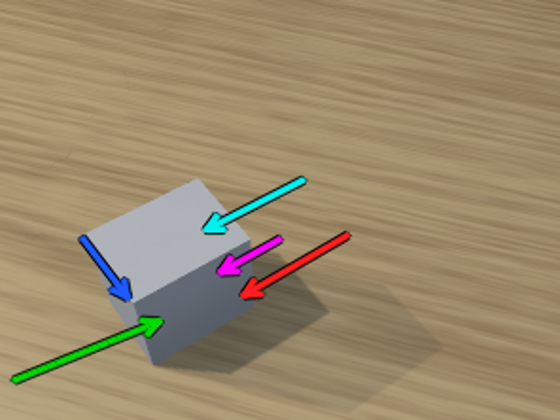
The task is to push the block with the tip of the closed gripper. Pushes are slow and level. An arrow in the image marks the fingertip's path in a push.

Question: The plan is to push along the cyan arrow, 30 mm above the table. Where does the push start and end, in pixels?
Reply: From (302, 180) to (206, 229)

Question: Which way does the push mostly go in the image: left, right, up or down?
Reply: left

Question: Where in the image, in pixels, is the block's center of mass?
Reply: (175, 272)

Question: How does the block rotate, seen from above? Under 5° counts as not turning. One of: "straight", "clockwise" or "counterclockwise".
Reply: straight
